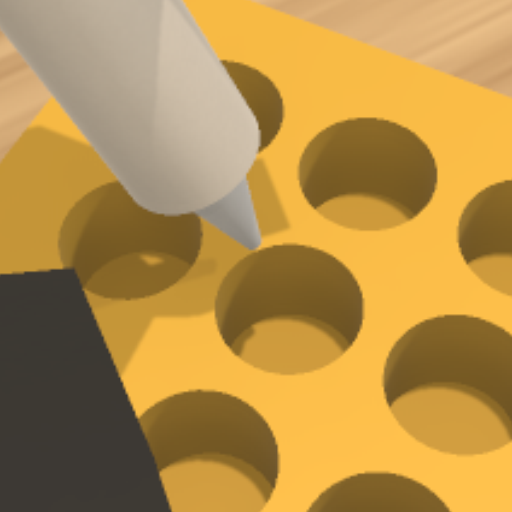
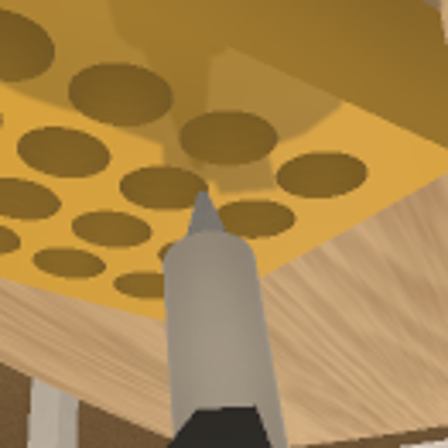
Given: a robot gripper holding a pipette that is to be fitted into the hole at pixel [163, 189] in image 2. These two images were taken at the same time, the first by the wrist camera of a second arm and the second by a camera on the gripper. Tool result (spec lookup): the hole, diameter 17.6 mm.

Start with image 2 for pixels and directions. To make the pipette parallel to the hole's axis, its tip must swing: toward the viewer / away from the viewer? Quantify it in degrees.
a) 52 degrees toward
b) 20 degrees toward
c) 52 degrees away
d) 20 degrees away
b

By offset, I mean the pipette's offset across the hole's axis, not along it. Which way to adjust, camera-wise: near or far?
Far.

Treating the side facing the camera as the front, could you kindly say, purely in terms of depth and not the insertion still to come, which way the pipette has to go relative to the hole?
Toward the back

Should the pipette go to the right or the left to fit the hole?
It should go to the left.

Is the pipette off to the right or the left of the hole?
It's off to the right.

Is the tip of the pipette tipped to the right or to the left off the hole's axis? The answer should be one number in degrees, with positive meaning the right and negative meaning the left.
-4

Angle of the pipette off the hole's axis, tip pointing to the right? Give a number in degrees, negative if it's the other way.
-4
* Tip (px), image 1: (253, 242)
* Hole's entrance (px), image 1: (289, 307)
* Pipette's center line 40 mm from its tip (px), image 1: (103, 27)
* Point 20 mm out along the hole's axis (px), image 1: (287, 214)
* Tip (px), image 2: (202, 195)
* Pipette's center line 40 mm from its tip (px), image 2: (220, 364)
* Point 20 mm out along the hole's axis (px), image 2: (160, 284)
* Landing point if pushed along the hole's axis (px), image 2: (202, 181)
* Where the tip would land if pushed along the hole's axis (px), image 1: (254, 255)

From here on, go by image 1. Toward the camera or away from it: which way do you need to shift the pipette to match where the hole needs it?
Toward

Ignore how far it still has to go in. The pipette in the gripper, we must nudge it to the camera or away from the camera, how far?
To the camera, 7 mm.
